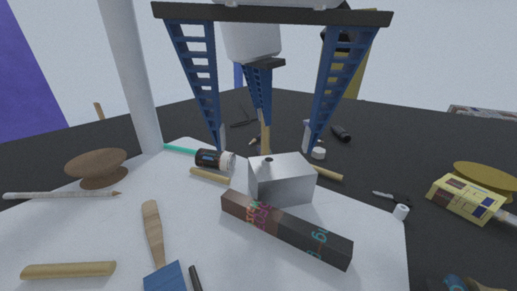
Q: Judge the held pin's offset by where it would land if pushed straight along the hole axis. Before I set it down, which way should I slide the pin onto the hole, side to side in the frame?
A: Right
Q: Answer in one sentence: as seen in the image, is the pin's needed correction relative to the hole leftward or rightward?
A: Its needed correction is rightward.
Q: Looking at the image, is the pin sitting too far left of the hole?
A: Yes
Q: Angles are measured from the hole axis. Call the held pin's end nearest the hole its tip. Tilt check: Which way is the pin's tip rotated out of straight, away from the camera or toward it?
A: The tip is rotated 17° toward the camera.
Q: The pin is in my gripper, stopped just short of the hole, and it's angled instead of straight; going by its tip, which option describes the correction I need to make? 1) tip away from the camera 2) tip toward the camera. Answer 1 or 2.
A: 1
